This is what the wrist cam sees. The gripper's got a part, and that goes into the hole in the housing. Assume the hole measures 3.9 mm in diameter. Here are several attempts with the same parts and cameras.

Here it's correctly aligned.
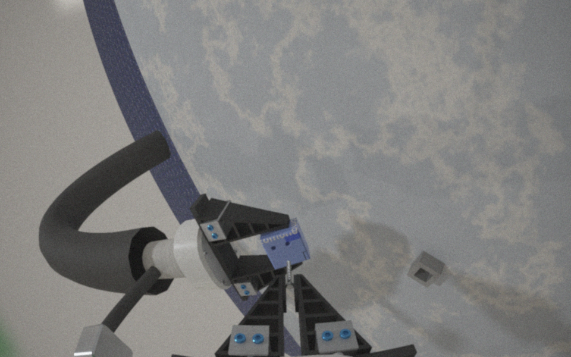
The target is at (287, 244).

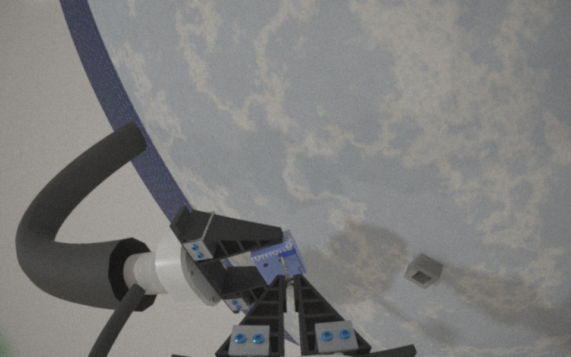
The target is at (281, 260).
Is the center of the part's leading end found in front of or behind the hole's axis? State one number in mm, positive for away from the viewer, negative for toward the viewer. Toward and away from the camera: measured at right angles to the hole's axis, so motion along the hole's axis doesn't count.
-2.8
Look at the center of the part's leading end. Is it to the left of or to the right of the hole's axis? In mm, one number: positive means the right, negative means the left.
0.4

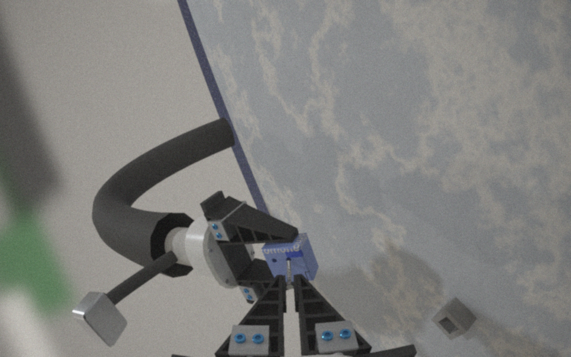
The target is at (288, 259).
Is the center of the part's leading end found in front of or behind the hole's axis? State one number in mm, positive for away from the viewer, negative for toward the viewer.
1.3
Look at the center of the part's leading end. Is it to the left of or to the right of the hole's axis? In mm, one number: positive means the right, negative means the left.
0.6

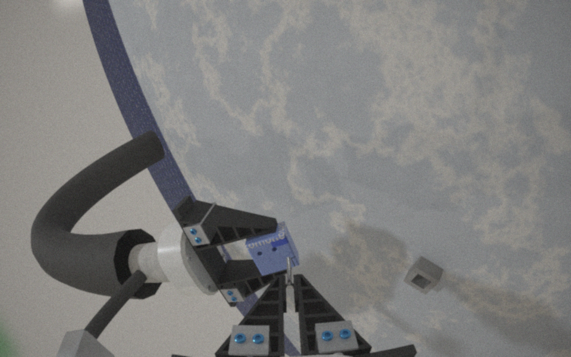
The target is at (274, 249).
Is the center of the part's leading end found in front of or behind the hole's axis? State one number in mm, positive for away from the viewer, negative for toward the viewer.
0.1
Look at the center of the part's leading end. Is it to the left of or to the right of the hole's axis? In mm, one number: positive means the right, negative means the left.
9.8

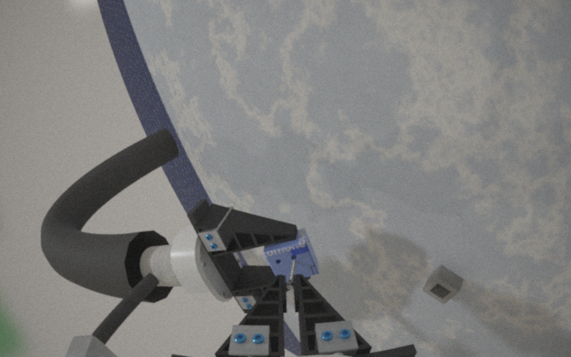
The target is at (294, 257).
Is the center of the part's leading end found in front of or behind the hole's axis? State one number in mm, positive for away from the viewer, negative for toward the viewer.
3.6
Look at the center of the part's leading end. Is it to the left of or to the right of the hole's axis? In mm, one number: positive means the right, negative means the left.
0.1

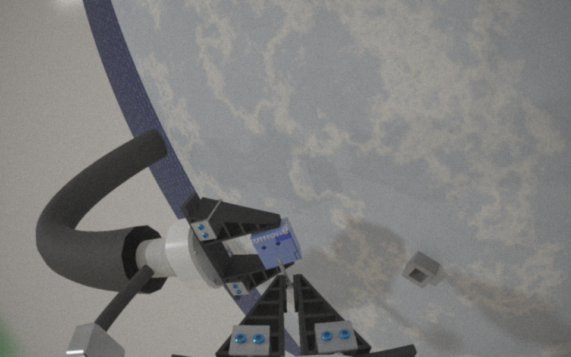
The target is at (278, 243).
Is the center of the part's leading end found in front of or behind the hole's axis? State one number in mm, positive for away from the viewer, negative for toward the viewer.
-2.0
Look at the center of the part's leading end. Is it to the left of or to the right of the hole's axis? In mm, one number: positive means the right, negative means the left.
0.2

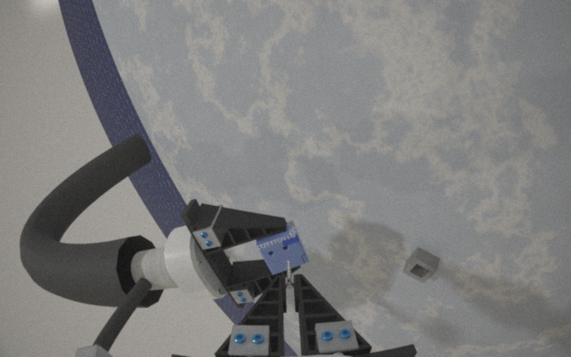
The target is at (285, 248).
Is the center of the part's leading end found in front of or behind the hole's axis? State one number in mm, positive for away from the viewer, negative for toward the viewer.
1.6
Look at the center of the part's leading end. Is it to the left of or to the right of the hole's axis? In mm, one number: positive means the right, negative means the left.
0.1

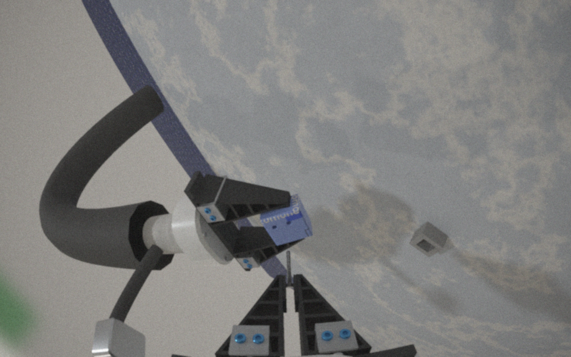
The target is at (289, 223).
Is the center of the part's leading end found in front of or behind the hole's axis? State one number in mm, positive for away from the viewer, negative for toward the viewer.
0.2
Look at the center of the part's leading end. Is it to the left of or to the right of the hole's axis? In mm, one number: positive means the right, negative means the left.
-1.8
